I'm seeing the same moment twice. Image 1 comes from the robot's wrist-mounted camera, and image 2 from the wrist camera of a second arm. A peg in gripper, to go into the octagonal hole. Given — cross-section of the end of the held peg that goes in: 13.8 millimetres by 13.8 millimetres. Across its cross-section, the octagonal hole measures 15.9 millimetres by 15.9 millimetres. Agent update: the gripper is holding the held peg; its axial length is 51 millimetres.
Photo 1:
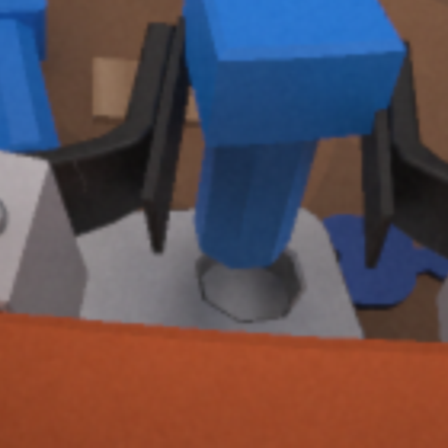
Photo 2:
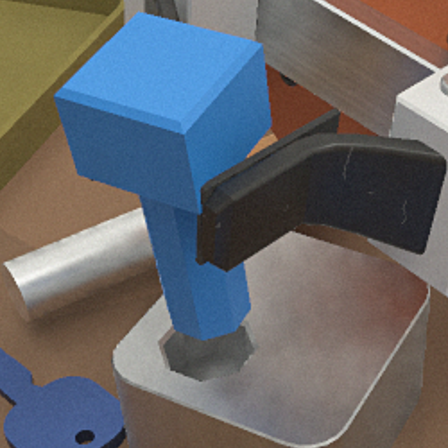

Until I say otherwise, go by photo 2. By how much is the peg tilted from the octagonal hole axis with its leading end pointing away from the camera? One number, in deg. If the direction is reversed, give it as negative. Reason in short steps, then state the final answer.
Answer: Leading end at (209, 311)
50 mm back along its center line: (159, 71)
If it were straight, that would be at (181, 49)
The difference has a component of 17.8 px closer to the camera
At about 3.63 px/mm, that's 17.8 / 3.63 = 4.9 mm
Its upper end leans asin(4.9 / 50) = 6° that way, so its leading end points farther from the camera
Answer: 6
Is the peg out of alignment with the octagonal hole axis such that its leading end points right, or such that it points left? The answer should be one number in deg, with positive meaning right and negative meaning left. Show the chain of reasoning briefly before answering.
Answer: Leading end at (209, 311)
50 mm back along its center line: (159, 71)
If it were straight, that would be at (181, 49)
The difference has a component of 23.7 px left
At about 7.25 px/mm, that's 23.7 / 7.25 = 3.3 mm
Its upper end leans asin(3.3 / 50) = 4° that way, so its leading end points right
Answer: 4
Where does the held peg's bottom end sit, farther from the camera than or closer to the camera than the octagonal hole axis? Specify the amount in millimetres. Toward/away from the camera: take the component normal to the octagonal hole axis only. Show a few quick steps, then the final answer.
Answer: Photo 2: leading end at (209, 311), octagonal hole at (208, 344)
Photo 1: leading end at (240, 236), octagonal hole at (251, 276)
Let g be the gap along the axis, d the offset away from photo 2's camera, and s the offset to the right in photo 2
s ≈ 0.9 mm
In photo 2 it looks 5.7 mm out along the axis: 0.72 g + 0.7 d = 5.7
In photo 1 it looks -3.8 mm across the axis (right is positive): 0.91 d - 0.41 s = -3.8
Solving: g = 11.6 mm, d = -3.8 mm
Answer: Closer, 3.8 mm
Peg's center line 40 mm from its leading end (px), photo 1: (278, 60)
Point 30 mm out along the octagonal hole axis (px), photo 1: (284, 192)
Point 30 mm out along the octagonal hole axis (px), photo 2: (193, 214)
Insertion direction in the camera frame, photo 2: [0.02, 0.71, 0.71]
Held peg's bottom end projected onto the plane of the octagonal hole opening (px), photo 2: (214, 358)
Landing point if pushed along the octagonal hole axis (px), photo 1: (230, 265)
